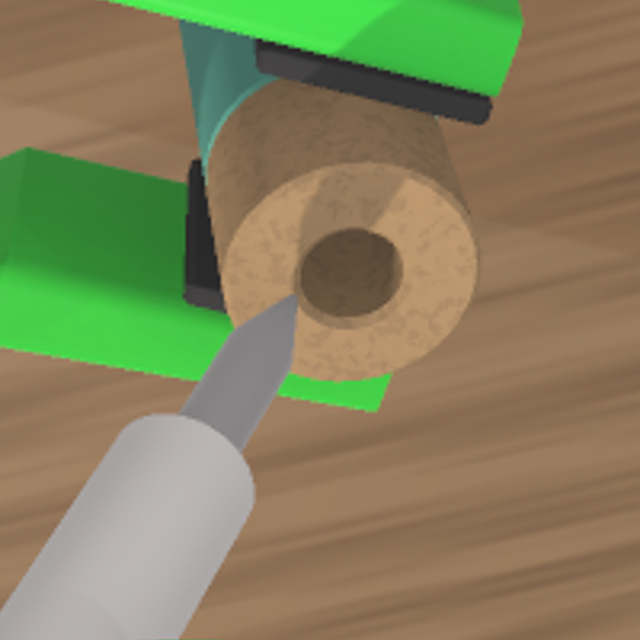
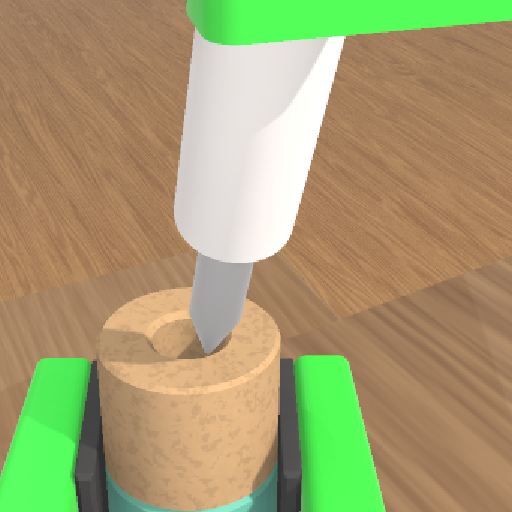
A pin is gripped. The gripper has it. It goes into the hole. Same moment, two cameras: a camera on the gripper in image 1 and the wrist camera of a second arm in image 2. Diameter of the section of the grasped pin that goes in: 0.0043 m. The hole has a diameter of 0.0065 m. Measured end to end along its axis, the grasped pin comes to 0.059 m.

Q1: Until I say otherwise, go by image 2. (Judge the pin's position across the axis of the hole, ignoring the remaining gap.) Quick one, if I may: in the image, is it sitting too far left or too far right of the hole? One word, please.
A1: right

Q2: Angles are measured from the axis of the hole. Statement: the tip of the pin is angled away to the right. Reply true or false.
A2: false

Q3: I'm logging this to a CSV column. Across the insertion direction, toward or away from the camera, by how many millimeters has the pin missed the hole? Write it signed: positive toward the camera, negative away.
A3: 3.5

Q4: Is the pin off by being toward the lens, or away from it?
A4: Toward the lens, 3.5 mm.

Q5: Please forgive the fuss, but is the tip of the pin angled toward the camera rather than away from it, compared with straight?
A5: No

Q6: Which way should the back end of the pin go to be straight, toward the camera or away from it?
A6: Away from the camera, by 25°.
